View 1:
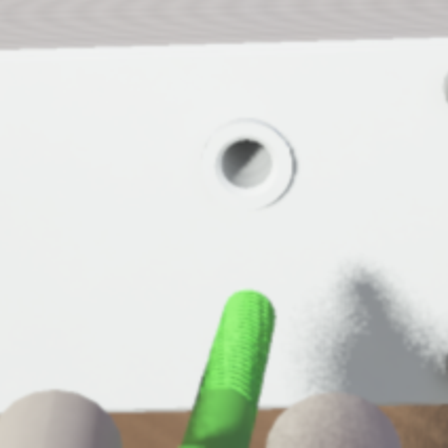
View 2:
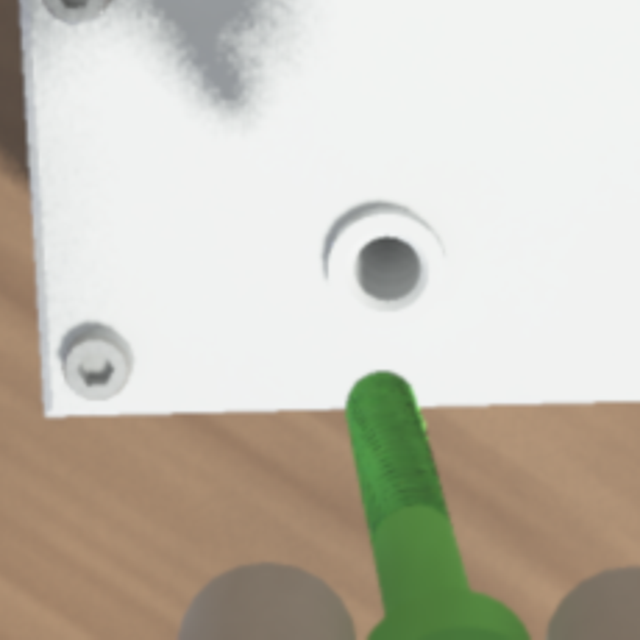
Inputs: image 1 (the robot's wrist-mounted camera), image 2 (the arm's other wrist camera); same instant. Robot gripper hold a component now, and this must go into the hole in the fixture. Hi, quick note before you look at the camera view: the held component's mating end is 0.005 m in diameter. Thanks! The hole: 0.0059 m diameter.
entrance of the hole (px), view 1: (246, 166)
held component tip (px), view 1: (249, 314)
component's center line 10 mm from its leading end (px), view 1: (234, 372)
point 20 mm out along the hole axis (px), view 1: (254, 246)
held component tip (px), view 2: (380, 402)
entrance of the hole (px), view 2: (387, 271)
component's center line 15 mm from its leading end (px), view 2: (409, 527)
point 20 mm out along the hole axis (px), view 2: (375, 377)
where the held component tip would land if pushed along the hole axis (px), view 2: (396, 245)
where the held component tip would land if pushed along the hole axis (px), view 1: (239, 186)

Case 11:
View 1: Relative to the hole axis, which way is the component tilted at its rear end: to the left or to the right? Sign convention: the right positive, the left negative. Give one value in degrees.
-9.3

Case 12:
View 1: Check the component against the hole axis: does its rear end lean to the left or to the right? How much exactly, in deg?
left, 9.3 deg

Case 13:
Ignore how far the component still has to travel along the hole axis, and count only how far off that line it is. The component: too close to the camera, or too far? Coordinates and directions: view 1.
Too far

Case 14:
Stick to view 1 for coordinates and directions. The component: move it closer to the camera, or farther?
Closer

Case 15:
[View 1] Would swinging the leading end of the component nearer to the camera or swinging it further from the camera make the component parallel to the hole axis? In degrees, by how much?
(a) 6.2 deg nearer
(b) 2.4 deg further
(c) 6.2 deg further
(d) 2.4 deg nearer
d
